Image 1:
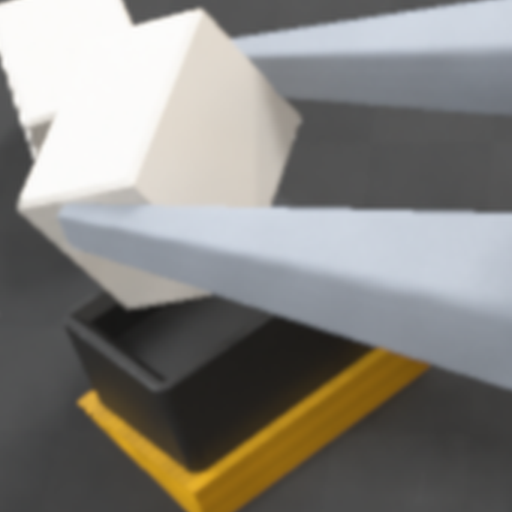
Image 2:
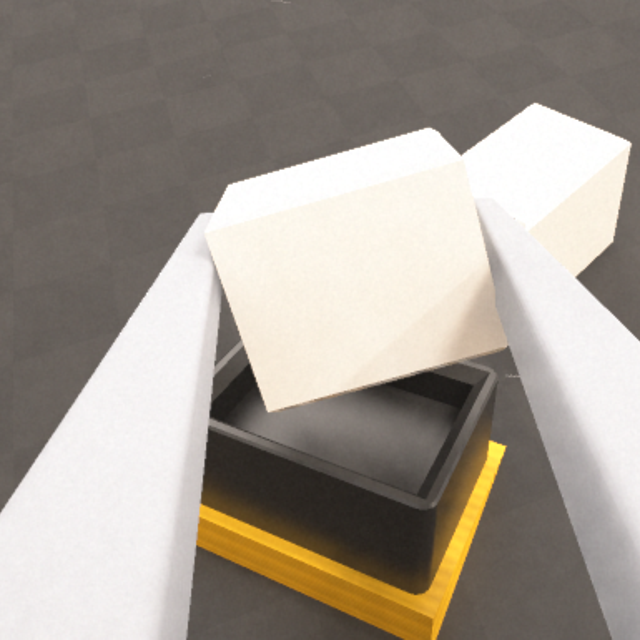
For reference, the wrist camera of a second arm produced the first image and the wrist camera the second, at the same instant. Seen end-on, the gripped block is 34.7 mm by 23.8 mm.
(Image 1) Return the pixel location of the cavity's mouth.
[214, 280]
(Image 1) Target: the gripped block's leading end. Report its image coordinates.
[218, 215]
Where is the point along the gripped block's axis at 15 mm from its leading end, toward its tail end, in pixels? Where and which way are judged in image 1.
[162, 159]
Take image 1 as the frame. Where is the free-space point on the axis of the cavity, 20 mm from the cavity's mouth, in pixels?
[175, 182]
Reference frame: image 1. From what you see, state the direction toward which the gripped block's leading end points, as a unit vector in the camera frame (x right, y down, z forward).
[0.51, 0.58, 0.64]
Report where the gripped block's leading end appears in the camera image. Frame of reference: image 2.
[382, 348]
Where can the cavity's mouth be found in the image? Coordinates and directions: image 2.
[341, 389]
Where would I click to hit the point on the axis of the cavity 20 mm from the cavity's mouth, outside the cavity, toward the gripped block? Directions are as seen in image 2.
[341, 285]
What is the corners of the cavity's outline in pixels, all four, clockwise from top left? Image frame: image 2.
[283, 317], [474, 375], [417, 484], [200, 404]
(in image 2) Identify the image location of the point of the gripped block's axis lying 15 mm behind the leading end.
[356, 260]
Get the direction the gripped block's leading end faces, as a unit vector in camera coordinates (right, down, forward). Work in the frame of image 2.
[0.27, 0.92, 0.29]
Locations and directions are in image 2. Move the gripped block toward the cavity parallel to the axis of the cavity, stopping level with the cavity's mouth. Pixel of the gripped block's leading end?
[380, 391]
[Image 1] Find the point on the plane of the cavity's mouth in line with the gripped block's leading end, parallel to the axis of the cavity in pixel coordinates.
[234, 256]
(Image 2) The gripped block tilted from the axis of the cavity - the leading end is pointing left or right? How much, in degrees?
Right, 16°
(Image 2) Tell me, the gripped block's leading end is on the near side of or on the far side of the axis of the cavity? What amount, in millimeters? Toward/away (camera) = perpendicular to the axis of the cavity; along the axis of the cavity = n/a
0 mm
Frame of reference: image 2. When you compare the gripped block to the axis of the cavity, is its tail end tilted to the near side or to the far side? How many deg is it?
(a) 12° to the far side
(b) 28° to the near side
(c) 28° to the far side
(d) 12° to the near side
a
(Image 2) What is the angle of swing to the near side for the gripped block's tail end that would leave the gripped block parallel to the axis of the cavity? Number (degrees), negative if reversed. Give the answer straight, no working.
12
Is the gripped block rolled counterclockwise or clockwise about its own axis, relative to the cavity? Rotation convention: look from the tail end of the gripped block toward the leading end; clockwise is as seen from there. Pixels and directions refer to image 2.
Counterclockwise
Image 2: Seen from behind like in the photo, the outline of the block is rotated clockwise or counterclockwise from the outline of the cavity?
counterclockwise
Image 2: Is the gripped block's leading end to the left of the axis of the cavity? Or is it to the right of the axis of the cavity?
Right
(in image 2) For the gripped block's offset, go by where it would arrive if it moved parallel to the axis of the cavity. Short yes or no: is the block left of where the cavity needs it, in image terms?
No
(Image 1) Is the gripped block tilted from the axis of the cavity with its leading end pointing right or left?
Right
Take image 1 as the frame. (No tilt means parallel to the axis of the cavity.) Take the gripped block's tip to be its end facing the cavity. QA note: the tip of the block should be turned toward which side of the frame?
Left
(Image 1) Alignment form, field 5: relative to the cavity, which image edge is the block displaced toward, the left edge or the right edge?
Right edge
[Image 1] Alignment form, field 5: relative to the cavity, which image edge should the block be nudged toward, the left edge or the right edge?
Left edge
